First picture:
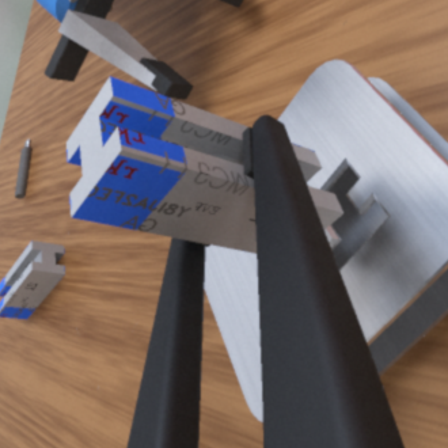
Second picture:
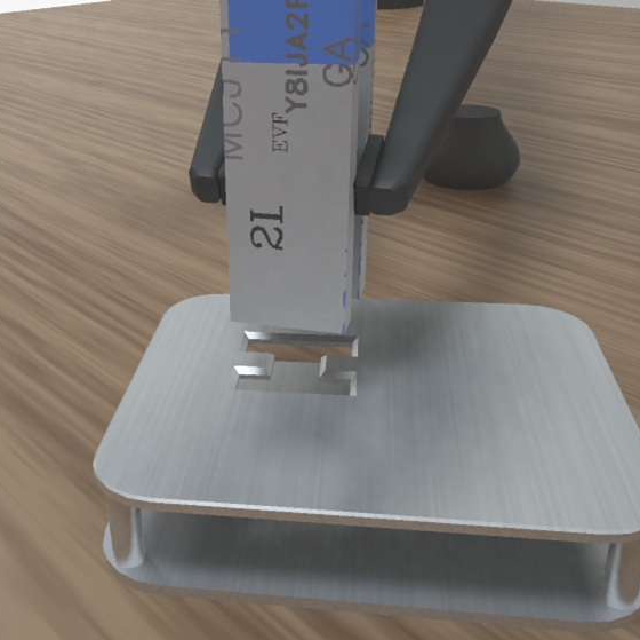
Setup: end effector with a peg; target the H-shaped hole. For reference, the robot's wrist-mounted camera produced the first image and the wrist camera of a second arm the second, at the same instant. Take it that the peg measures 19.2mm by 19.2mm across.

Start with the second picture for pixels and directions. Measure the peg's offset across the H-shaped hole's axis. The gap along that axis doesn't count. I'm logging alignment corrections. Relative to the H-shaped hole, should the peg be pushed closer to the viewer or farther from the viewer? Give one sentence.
It should be pushed farther from the viewer.
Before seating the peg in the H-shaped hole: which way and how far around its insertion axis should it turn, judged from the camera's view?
counterclockwise 9°
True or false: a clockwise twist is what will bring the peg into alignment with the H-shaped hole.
False
